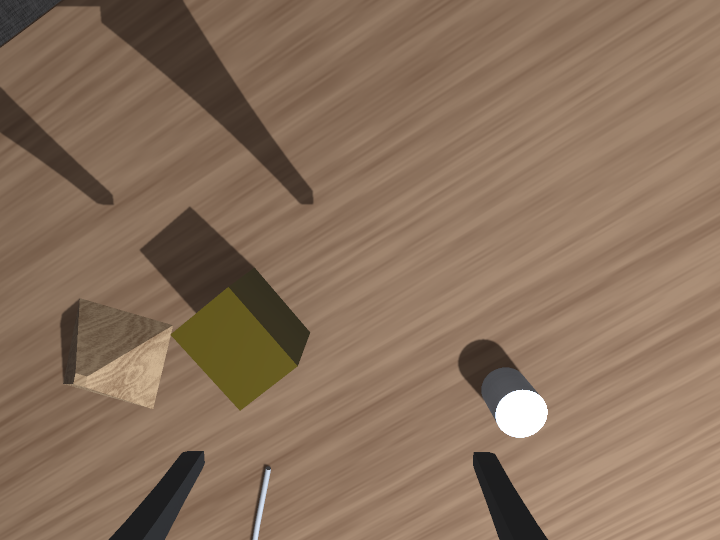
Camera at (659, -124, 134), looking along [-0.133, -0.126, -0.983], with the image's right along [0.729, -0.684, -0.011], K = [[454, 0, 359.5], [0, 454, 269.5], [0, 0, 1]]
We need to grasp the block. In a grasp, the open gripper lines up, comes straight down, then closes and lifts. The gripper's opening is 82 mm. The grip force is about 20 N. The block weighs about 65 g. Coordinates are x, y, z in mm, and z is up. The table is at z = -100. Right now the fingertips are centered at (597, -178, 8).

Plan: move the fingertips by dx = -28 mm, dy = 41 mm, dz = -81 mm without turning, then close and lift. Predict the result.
It's held firmly, and lifts cleanly.

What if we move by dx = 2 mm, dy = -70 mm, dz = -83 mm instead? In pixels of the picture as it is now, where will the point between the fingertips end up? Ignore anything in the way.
(446, 450)

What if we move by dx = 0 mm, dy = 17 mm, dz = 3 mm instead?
(297, 424)

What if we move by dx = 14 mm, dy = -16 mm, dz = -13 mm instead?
(404, 440)

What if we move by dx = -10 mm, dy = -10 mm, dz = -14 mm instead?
(340, 469)
